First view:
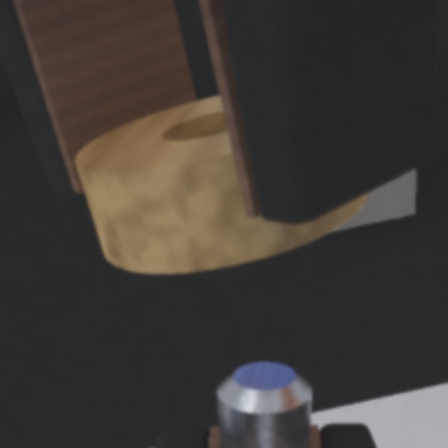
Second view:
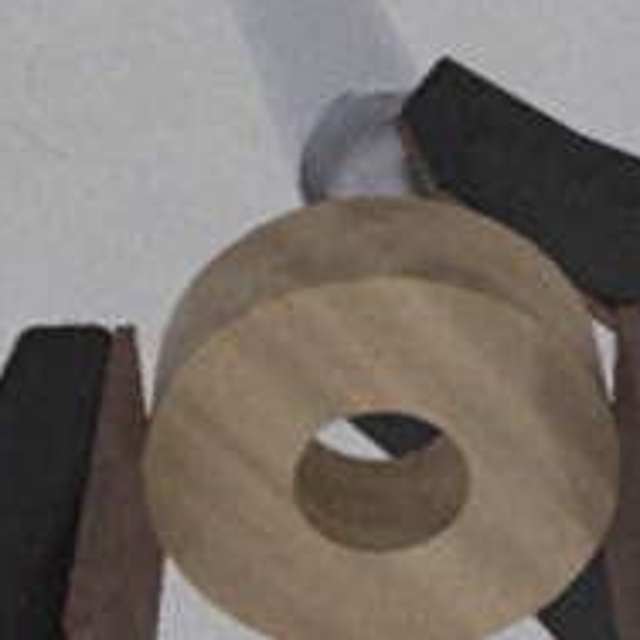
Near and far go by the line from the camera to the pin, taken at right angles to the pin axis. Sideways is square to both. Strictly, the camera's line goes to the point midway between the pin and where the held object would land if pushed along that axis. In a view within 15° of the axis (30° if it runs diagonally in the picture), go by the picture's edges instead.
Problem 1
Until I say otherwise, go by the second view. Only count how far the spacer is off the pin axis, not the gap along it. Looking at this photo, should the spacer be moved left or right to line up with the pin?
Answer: It should be moved right.
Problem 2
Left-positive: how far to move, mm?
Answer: -7.3 mm
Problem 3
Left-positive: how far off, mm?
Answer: 7.3 mm
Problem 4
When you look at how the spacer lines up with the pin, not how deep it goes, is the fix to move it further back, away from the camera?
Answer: Yes
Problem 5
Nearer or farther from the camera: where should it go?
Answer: farther
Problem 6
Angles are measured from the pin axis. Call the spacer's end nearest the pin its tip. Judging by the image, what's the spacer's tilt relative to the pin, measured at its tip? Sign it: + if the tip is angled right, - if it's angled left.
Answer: 10°
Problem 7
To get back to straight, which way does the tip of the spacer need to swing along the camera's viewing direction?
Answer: Away from the camera
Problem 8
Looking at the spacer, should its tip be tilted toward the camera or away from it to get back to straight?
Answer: away
